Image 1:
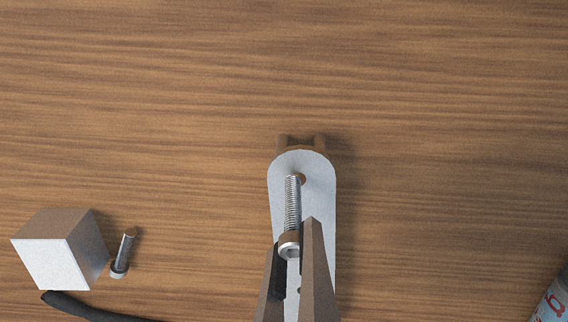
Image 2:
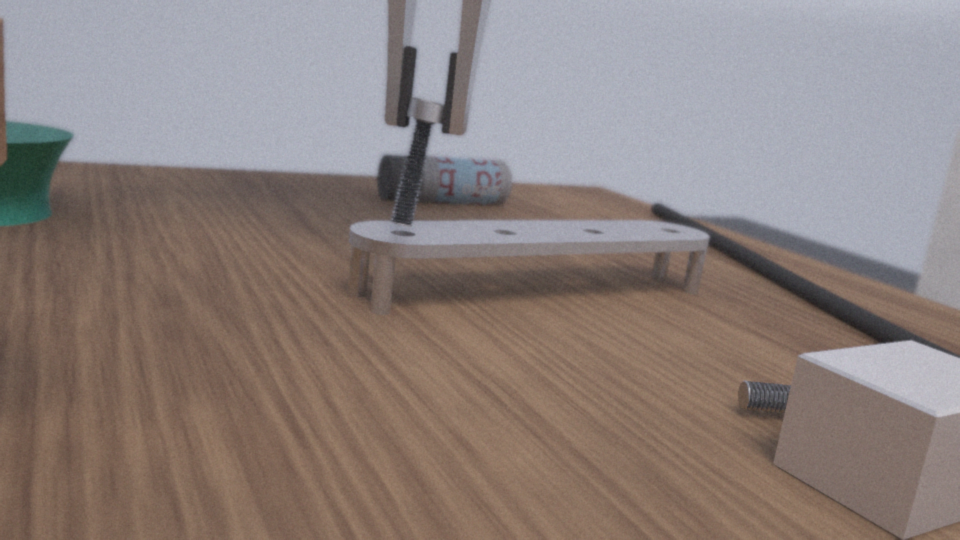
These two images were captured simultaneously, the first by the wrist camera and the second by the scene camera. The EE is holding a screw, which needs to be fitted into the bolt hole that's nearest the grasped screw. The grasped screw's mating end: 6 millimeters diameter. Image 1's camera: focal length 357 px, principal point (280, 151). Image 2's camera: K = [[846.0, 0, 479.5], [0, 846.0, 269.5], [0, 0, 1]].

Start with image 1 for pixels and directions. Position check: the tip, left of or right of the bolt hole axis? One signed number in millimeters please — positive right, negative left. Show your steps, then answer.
Tip at (292, 180), bolt hole at (297, 179)
Gap along the axis ≈ 2.8 mm
Pushed straight in, it lands at (293, 175)
Its miss has a component of 4.9 px left
Scale that way ≈ 2.69 px/mm
Offset = 4.9 / 2.69 = 1.8 mm
Answer: -1.8
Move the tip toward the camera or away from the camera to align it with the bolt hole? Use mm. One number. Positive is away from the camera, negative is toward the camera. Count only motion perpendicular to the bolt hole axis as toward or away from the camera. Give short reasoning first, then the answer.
Image 1: tip at (292, 180), bolt hole at (297, 179)
Image 2: tip at (401, 224), bolt hole at (403, 233)
Let g be the gap along the axis, d the offset away from image 1's camera, and s the offset to the right in image 1
s ≈ -1.8 mm
In image 1 it looks 0.3 mm out along the axis: 0.57 g + 0.82 d + 0.01 s = 0.3
In image 2 it looks 2.2 mm out along the axis: 0.98 g + 0.08 d + 0.2 s = 2.2
Solving: g = 2.7 mm, d = -1.5 mm
Answer: 1.5
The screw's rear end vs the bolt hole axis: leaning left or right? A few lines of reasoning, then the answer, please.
Tip at (292, 180)
30 mm back along its center line: (293, 249)
If it were straight, that would be at (289, 239)
The difference has a component of 4.4 px right
At about 3.39 px/mm, that's 4.4 / 3.39 = 1.3 mm
Its rear end leans asin(1.3 / 30) = 2° that way, so its tip points left
Answer: Right
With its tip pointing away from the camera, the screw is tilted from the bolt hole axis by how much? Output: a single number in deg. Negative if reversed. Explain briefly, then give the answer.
If it were straight, the screw would be seen about 35° from end-on
It's seen about 44° from end-on
Its rear end leans 44 - 35 = 9° away from the camera, so its tip points toward the camera
Answer: -9
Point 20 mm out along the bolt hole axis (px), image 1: (296, 214)
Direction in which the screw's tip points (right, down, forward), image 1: [0.02, -0.63, 0.78]
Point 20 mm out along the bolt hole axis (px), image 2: (411, 155)
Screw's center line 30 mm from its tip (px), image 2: (428, 106)
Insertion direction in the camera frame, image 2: [-0.12, 0.96, 0.25]
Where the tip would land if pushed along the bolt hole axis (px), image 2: (400, 235)
